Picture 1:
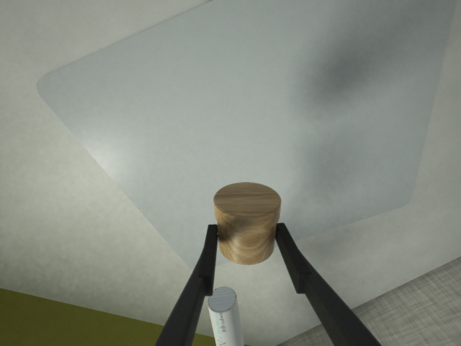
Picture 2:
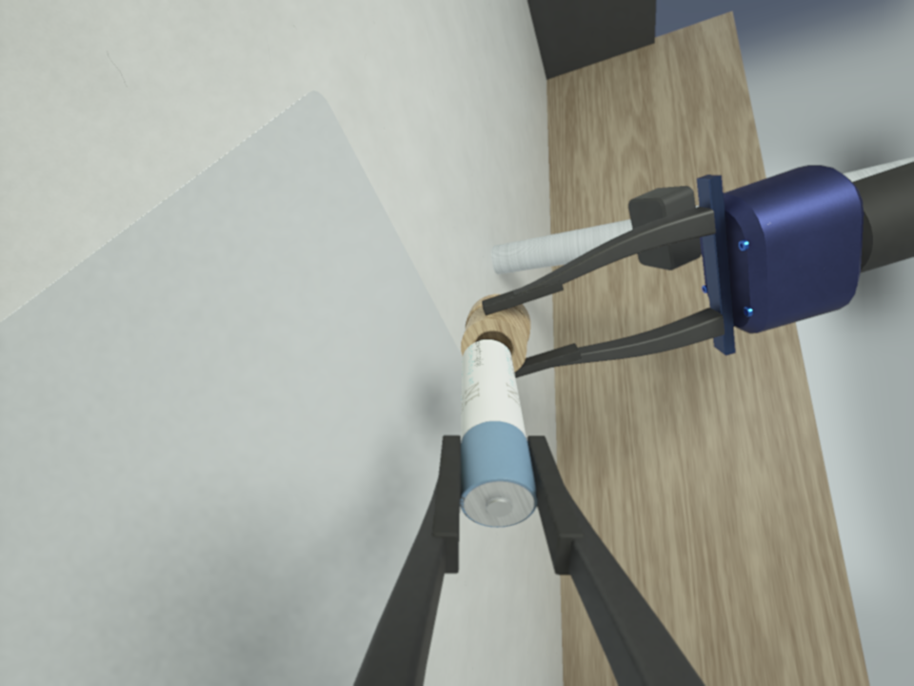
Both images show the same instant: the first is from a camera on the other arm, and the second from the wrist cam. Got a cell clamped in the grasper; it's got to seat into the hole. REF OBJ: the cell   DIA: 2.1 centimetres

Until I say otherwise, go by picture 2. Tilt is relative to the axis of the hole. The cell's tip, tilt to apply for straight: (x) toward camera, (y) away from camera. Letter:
y
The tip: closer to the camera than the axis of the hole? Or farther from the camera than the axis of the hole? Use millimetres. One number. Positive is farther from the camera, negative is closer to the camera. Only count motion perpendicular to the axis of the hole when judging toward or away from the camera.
-18.5
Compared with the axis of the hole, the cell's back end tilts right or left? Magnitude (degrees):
9.8 deg right
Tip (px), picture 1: [221, 298]
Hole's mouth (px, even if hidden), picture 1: [246, 242]
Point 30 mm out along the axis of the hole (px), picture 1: [245, 274]
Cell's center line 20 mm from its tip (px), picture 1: [225, 319]
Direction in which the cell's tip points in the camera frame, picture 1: [-0.13, -0.95, -0.28]
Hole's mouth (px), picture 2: [493, 349]
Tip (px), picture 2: [486, 360]
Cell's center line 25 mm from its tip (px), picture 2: [489, 398]
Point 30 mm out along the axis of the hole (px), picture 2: [486, 379]
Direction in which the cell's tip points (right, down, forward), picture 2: [0.01, -0.52, 0.85]
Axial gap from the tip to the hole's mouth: 44.4 mm
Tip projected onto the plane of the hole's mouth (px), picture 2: [496, 318]
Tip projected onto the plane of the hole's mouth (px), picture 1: [219, 251]
